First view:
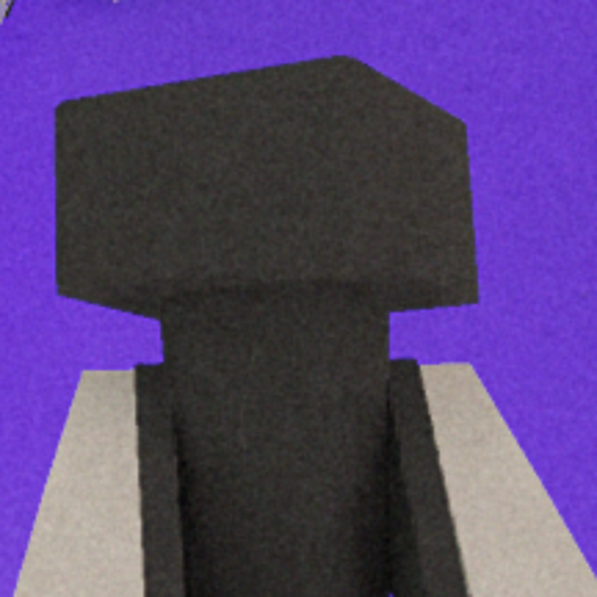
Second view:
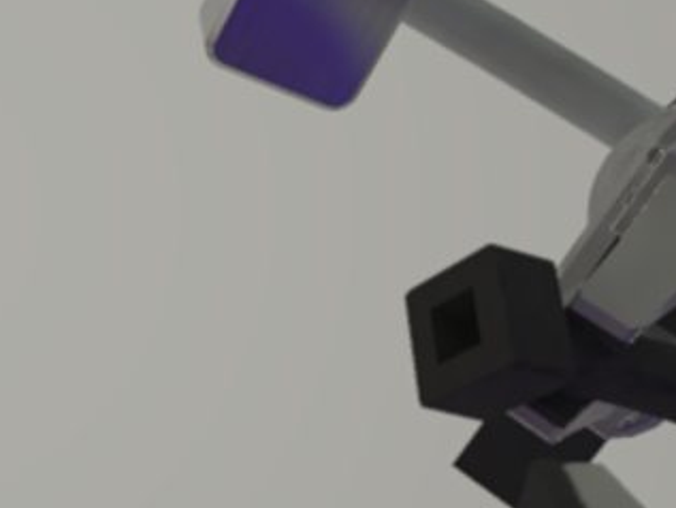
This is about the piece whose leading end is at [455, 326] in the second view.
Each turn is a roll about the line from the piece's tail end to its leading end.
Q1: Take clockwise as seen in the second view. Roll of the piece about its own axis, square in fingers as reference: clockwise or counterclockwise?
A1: Clockwise

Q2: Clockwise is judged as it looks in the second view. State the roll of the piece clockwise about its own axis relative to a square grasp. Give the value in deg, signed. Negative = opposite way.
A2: 30

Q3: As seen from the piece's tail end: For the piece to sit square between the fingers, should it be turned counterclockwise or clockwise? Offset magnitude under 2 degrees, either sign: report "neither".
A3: Clockwise
